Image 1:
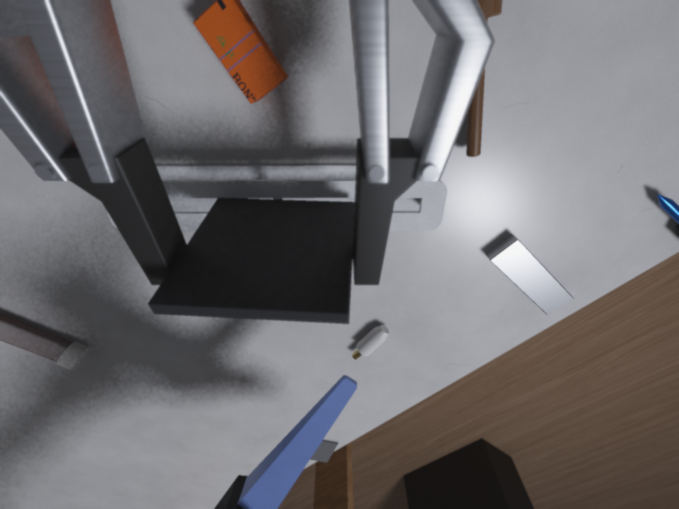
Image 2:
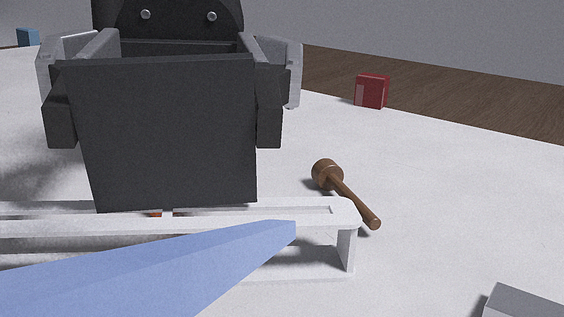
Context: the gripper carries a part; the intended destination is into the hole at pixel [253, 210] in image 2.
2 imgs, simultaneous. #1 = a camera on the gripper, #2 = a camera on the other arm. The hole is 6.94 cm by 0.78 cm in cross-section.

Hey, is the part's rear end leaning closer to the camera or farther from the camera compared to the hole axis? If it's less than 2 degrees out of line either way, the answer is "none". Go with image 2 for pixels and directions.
closer
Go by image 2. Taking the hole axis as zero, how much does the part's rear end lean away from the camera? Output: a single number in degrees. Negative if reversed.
-11
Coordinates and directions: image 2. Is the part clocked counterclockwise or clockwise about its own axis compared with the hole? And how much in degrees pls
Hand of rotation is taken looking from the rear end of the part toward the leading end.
0 degrees
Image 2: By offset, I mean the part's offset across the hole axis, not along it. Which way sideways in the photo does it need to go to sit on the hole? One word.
right
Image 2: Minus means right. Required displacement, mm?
-32 mm
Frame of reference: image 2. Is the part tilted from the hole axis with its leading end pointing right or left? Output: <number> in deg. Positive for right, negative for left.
4
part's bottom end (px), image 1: x=286, y=204
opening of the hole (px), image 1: x=351, y=205
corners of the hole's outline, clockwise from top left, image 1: x=281, y=198, x=422, y=198, x=419, y=212, x=283, y=213
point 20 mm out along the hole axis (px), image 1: x=353, y=222
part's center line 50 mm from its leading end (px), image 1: x=260, y=278
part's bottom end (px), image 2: x=178, y=204
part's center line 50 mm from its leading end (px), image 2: x=164, y=99
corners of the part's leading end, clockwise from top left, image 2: x=99, y=205, x=256, y=194, x=257, y=202, x=97, y=213
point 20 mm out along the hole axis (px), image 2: x=254, y=168
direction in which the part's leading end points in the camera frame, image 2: [-0.01, 0.83, 0.55]
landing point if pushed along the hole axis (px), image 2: x=178, y=209
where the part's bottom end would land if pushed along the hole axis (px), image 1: x=287, y=202
